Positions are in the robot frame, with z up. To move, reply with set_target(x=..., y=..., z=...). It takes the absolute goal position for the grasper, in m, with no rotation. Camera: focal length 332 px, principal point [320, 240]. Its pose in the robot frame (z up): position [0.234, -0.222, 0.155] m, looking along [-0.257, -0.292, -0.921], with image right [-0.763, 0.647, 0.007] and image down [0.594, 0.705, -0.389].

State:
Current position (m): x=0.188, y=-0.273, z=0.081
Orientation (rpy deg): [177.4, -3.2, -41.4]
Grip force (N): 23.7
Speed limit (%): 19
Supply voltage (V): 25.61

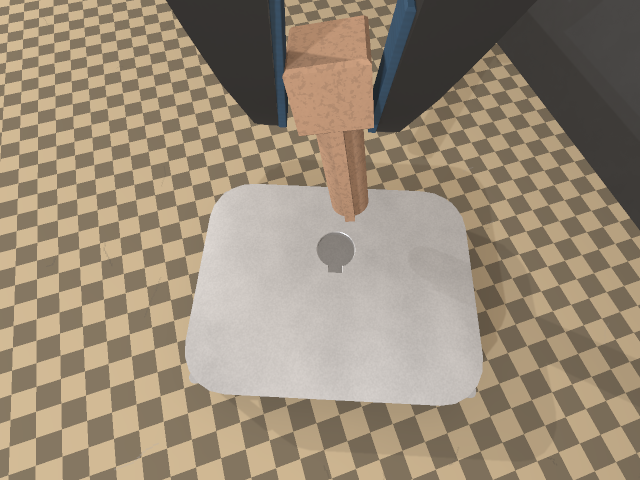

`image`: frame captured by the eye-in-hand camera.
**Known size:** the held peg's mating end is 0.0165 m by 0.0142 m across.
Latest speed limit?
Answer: 19%
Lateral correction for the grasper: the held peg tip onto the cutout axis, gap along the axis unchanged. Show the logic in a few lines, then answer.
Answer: Now at x=0.188, y=-0.273, z=0.081
Move by x=0.011, y=0.006, z=0.000
x: 0.188 + 0.011 = 0.199
y: -0.273 + 0.006 = -0.267
z: 0.081 + 0.000 = 0.081
Answer: set_target(x=0.199, y=-0.267, z=0.081)
